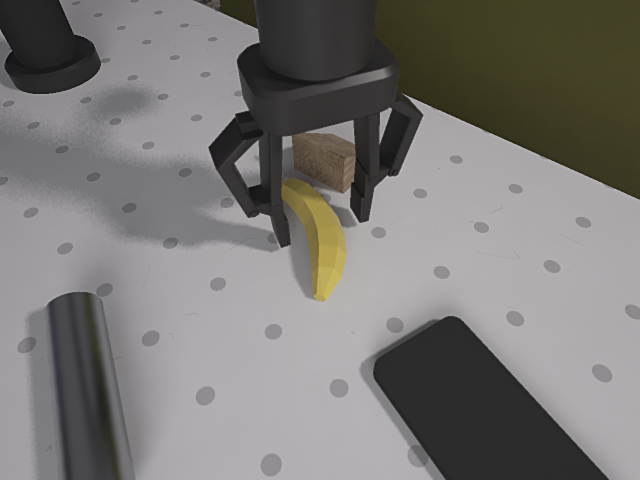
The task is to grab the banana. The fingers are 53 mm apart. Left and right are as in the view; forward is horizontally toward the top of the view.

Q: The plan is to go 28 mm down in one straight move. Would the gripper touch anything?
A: Yes
